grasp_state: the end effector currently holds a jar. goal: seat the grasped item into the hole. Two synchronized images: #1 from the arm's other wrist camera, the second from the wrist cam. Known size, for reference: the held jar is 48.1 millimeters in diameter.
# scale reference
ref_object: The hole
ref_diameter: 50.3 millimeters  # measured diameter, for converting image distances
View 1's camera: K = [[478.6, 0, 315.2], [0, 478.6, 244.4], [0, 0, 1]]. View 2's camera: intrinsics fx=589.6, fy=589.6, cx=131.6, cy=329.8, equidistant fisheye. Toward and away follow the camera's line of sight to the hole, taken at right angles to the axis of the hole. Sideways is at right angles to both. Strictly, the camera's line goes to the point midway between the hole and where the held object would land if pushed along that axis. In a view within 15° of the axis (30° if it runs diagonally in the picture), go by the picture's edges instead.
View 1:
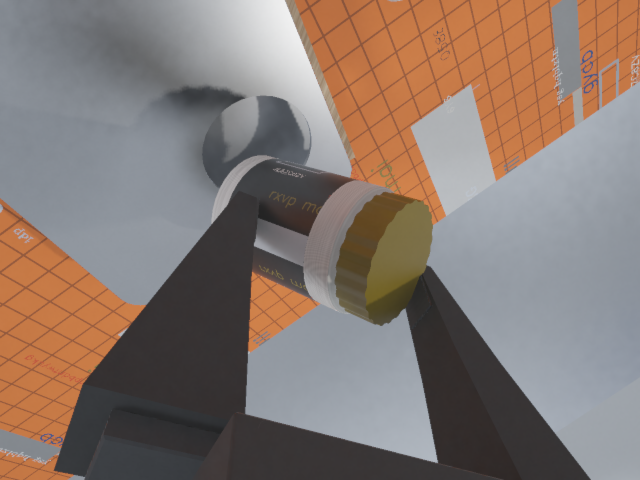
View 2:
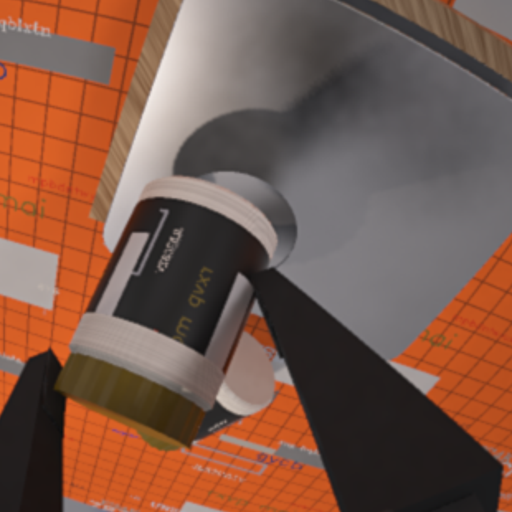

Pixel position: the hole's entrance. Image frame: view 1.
x=259, y=150
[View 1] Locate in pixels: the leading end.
x=252, y=209
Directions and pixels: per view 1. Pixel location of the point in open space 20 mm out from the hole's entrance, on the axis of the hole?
x=273, y=173
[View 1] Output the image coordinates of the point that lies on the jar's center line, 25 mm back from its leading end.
x=295, y=225
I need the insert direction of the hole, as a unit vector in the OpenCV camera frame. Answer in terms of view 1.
[-0.38, -0.60, 0.70]
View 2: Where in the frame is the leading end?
x=210, y=214
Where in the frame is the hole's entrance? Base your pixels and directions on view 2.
x=231, y=228
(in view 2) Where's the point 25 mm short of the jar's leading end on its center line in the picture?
x=182, y=279
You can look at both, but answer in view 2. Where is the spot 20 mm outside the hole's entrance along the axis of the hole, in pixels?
x=224, y=262
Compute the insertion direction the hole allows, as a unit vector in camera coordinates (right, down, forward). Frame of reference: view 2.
[0.24, -0.71, 0.66]
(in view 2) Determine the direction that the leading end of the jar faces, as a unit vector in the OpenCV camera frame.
[0.40, -0.89, 0.20]
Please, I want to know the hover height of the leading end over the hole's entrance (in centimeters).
1.90
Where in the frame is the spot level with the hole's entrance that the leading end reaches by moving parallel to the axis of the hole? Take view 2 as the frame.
x=218, y=185
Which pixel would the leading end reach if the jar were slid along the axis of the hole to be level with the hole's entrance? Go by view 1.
x=240, y=187
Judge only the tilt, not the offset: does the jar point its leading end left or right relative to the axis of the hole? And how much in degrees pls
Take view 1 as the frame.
30° left
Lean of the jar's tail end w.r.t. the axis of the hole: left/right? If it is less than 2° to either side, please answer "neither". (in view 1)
Right
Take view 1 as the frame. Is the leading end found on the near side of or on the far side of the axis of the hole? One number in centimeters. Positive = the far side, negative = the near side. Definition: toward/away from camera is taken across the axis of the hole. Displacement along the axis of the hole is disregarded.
1.19
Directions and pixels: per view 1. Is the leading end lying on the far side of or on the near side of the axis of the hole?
Far side
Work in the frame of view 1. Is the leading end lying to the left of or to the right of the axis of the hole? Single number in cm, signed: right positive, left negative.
-1.56
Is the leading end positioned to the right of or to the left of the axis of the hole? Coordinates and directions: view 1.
Left
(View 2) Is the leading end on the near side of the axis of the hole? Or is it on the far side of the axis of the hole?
Near side
